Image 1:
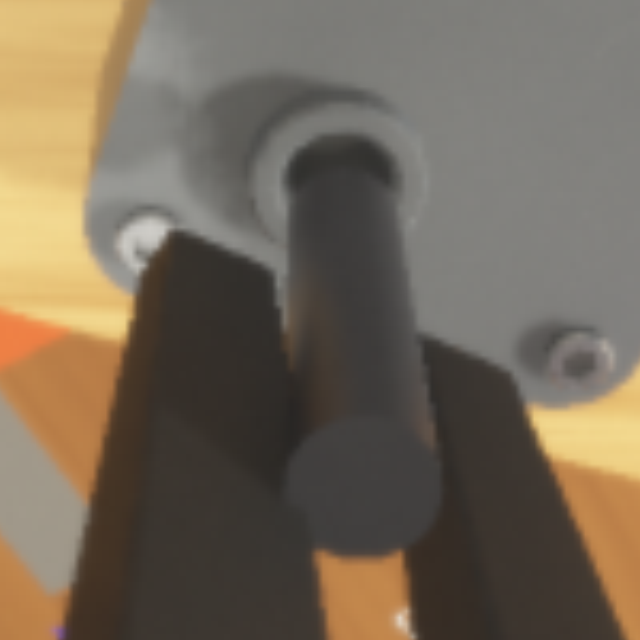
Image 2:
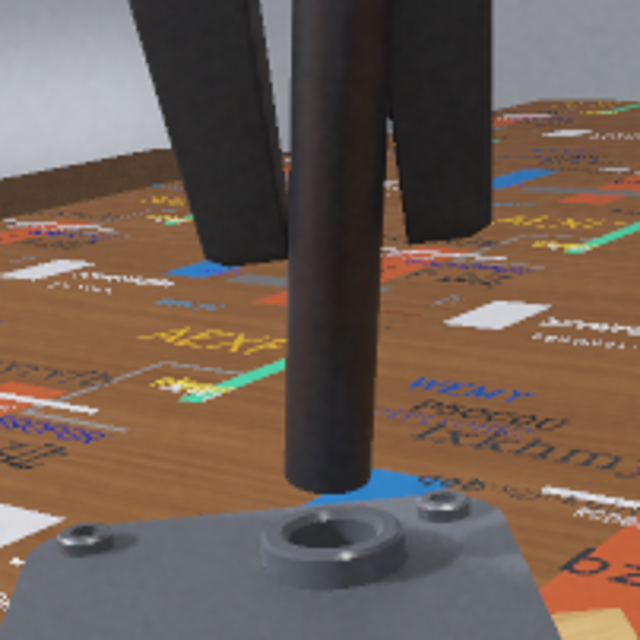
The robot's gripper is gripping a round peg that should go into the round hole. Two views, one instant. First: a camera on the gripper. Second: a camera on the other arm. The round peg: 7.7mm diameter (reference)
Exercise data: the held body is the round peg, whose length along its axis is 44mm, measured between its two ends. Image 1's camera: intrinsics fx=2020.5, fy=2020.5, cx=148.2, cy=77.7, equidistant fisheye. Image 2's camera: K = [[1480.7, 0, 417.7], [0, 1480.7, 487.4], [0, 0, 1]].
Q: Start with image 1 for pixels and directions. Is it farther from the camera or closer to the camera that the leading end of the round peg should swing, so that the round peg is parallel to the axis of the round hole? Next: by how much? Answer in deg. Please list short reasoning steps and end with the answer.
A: If it were straight, the round peg would be seen about 28° from end-on
It's seen about 17° from end-on
Its back end leans 28 - 17 = 11° closer to the camera, so its leading end points farther from the camera
So: closer, 11°
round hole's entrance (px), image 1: (338, 187)
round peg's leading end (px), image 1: (343, 221)
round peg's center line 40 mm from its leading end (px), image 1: (360, 456)
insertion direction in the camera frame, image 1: [0.02, -0.40, 0.92]
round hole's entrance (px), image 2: (332, 528)
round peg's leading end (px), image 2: (327, 473)
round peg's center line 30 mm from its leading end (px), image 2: (338, 135)
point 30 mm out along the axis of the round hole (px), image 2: (304, 189)
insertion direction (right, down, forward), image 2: [0.06, 0.94, 0.34]
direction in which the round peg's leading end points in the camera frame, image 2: [-0.06, 0.88, 0.48]
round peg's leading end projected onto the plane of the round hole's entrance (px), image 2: (332, 528)
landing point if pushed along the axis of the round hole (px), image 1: (338, 187)

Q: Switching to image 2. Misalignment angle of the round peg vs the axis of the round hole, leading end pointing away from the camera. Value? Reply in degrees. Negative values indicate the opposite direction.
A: 9

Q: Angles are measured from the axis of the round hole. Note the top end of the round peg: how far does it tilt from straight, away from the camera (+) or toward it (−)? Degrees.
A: -9°
